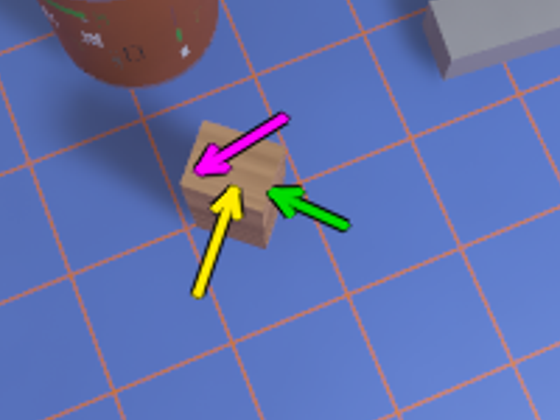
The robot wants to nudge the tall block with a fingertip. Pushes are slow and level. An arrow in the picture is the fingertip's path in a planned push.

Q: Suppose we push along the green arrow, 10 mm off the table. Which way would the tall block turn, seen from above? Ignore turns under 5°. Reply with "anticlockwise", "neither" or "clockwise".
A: anticlockwise
